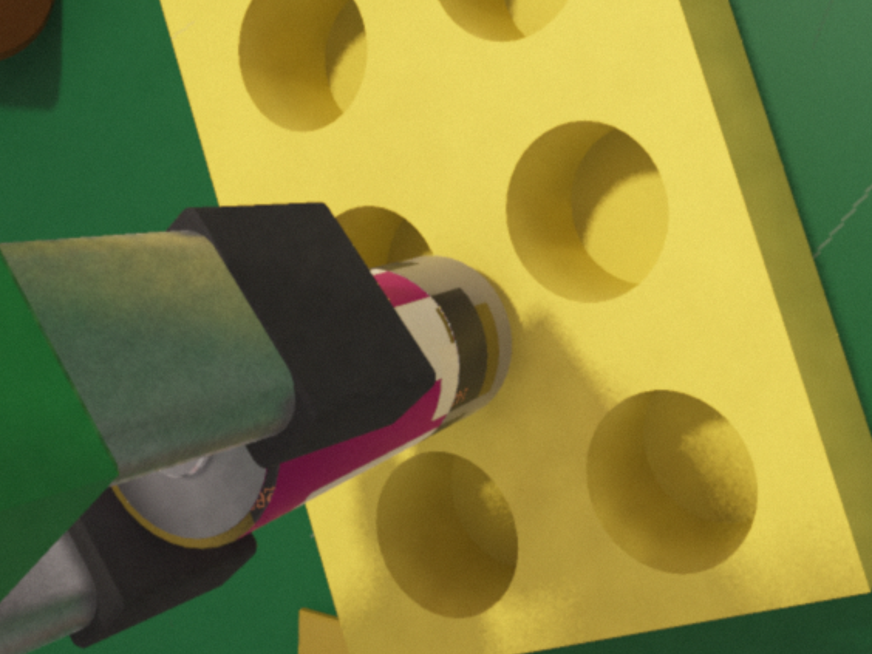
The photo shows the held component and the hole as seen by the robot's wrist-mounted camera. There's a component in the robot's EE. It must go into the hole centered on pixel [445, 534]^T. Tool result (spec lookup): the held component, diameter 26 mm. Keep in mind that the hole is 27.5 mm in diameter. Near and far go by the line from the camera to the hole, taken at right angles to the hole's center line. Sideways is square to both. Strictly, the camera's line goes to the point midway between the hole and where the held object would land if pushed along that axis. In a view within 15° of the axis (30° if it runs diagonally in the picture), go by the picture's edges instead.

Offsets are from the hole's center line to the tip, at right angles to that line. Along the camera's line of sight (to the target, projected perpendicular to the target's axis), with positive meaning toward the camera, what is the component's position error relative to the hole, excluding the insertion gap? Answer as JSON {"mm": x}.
{"mm": 17}
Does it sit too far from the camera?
No.
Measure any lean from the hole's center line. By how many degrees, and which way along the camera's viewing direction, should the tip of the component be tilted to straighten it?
2.0° toward the camera
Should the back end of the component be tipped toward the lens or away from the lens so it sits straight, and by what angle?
Away from the lens, 2.0°
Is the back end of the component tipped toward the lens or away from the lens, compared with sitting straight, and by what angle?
Toward the lens, 2.0°
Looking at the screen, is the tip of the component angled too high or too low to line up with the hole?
Too high
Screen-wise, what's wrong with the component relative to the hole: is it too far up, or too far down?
It's too far up on the screen.
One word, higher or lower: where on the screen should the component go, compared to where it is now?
lower
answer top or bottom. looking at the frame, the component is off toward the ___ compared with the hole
top
